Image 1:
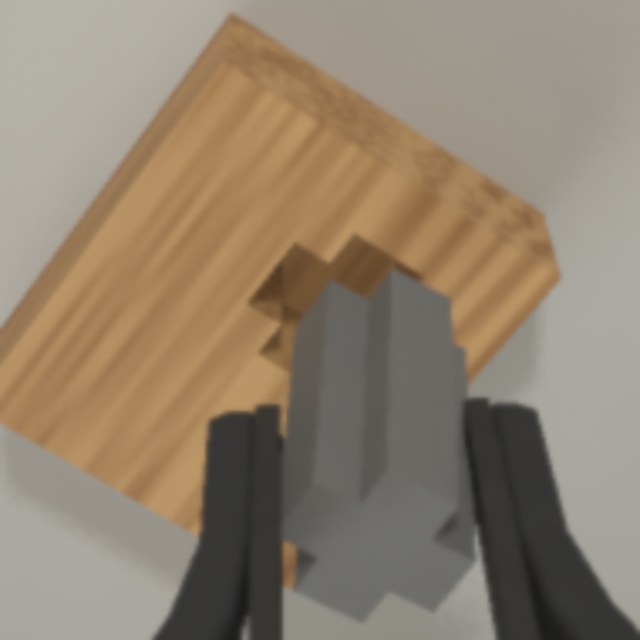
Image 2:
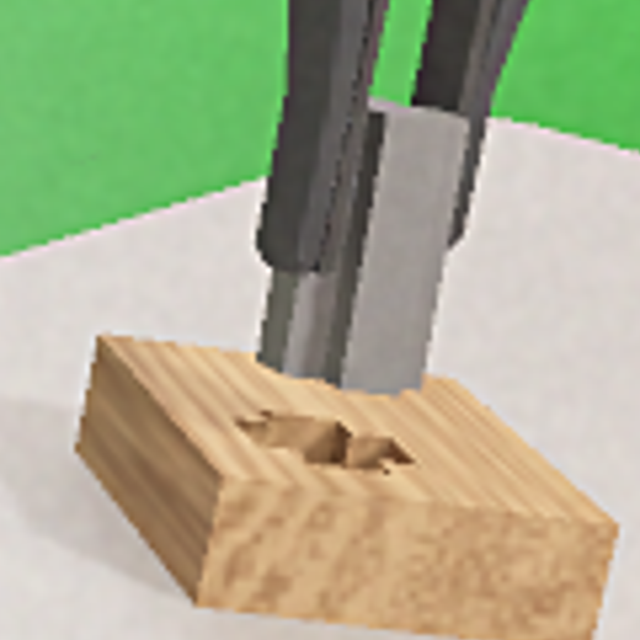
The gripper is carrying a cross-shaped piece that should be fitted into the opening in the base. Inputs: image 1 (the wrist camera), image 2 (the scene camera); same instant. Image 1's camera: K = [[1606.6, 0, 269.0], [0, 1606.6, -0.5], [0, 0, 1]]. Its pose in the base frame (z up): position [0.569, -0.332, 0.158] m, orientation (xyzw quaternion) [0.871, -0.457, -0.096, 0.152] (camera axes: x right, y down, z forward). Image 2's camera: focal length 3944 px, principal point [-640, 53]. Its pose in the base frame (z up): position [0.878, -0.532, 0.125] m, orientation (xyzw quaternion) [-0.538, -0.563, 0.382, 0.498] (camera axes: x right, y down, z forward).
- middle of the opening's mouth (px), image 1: [340, 315]
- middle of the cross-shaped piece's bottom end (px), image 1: [380, 338]
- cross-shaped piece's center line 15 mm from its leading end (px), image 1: [377, 441]
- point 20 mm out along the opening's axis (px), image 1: [342, 432]
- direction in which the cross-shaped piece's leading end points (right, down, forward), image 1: [0.08, -0.42, 0.90]
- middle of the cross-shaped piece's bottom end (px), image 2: [338, 376]
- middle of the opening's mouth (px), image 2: [324, 441]
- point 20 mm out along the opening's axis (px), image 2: [363, 257]
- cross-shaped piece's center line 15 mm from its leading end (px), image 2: [363, 233]
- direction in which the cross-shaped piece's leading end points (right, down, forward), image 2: [-0.14, 0.98, 0.12]
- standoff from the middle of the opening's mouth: 8.3 mm
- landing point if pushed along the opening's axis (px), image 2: [321, 453]
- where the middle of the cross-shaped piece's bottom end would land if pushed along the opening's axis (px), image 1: [377, 293]
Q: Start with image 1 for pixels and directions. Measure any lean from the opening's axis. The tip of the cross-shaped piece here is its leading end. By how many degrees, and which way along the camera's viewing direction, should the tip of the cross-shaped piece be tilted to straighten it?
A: 4° away from the camera
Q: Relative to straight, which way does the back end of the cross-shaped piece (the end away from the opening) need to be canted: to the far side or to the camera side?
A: Camera side
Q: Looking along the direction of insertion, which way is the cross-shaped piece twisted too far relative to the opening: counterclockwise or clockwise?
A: counterclockwise
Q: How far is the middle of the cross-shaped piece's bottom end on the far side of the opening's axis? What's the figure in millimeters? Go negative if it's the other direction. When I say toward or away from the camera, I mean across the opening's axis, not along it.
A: -2.4
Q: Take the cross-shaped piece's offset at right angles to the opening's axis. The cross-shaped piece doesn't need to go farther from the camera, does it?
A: Yes, it does.
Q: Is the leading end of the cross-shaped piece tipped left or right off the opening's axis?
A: right
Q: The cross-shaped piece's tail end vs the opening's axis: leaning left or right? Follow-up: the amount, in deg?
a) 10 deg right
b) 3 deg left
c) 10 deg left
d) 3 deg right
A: b
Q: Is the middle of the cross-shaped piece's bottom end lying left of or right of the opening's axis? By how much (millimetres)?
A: 4.0 mm right
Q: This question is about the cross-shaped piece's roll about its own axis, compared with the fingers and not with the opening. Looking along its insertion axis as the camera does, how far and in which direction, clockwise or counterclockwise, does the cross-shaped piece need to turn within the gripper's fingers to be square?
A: It needs to turn 31° counterclockwise in the fingers.
